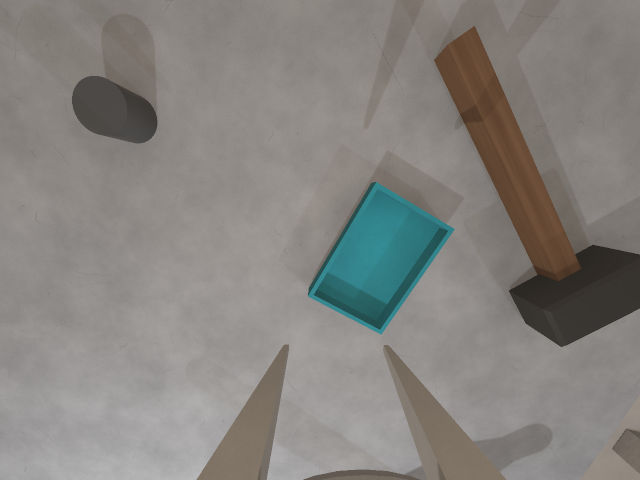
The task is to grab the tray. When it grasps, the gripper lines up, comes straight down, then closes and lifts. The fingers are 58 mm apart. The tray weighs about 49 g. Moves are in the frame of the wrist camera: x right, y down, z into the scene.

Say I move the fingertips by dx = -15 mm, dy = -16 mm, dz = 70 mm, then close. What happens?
The fingers miss it, and close on air.

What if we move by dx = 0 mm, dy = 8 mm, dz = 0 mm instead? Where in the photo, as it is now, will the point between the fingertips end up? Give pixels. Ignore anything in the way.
(336, 361)

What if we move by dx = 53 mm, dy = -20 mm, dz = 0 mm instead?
(422, 314)

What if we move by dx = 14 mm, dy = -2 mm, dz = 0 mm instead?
(358, 344)
